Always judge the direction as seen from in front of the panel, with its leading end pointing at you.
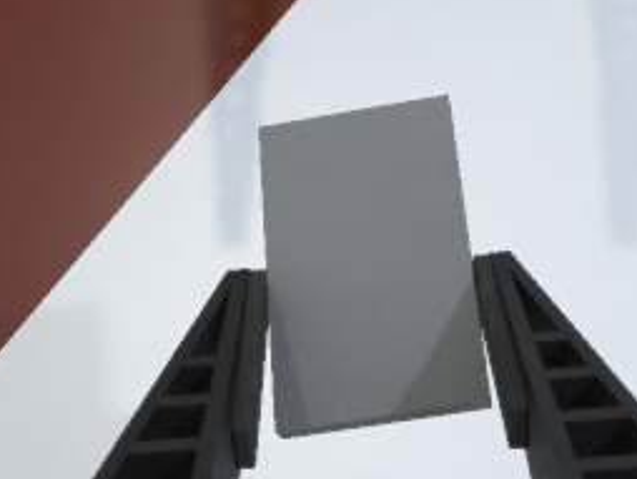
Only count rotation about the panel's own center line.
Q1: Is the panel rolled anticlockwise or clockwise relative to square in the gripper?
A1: Clockwise
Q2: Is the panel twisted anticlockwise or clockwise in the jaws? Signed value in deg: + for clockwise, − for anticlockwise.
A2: +9
